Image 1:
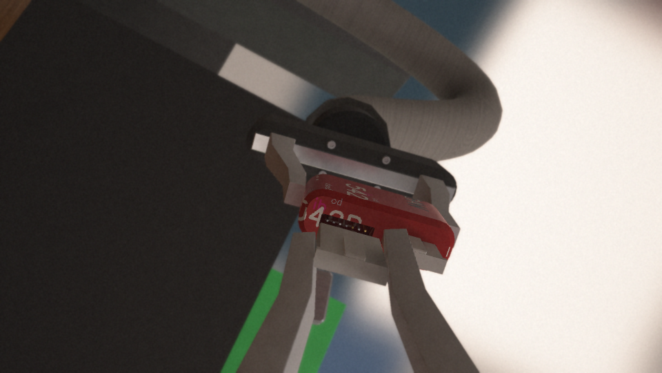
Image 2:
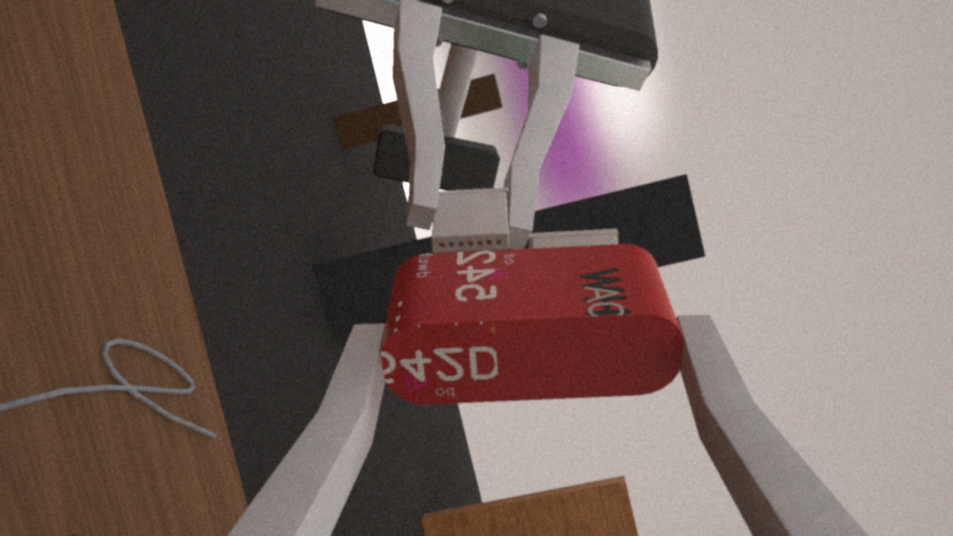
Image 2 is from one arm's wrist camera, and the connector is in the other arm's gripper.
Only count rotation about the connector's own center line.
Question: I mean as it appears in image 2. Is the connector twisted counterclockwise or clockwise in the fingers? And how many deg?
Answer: counterclockwise, 19°

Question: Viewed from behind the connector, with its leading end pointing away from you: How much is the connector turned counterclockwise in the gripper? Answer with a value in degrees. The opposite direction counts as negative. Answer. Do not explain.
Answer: -19

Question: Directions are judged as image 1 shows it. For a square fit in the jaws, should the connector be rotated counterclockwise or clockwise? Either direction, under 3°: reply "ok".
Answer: counterclockwise

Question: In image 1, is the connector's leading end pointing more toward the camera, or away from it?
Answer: away

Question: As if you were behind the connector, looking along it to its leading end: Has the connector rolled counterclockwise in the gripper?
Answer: no
